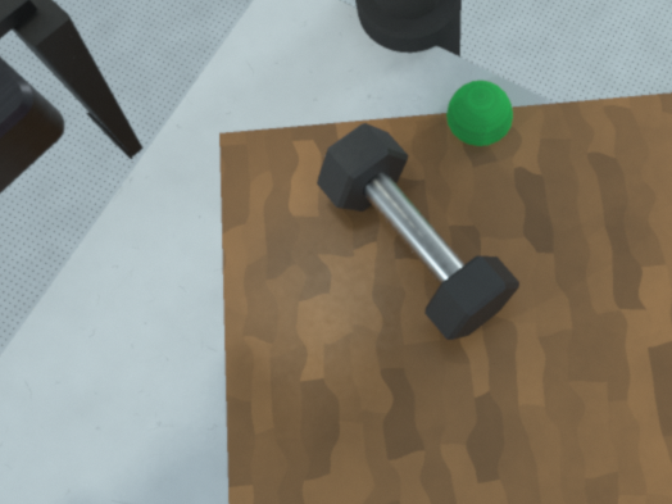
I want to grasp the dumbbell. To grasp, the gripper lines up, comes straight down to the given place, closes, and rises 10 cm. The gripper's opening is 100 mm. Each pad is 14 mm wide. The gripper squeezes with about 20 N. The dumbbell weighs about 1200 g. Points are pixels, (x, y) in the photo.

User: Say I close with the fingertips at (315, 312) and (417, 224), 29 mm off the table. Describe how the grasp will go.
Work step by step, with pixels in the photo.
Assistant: Way in: a finger hits the dumbbell at (411, 211).
Answer: A finger hits the dumbbell on the way in.
